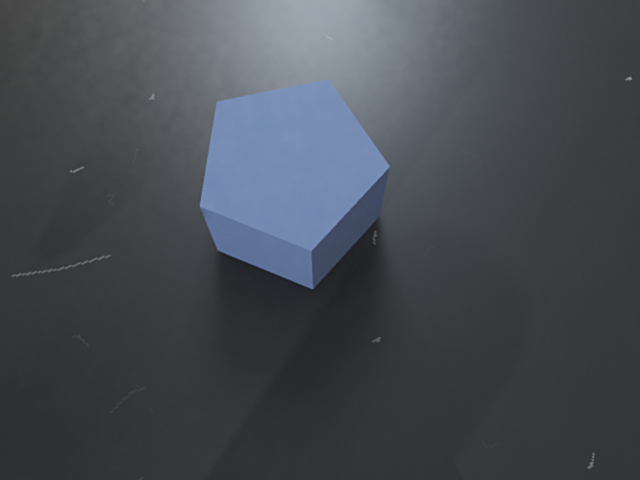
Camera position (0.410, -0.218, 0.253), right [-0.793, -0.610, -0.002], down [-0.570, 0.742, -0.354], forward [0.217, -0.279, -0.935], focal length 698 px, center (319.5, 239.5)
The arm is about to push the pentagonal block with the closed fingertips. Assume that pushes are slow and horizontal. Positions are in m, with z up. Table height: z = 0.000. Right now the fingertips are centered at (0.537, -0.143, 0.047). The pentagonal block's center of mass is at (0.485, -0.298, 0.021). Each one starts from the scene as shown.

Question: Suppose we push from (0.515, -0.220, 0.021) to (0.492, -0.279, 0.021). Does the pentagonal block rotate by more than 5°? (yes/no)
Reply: no

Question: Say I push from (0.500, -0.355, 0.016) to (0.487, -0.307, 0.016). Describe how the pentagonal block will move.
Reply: It slides along with almost no turn.
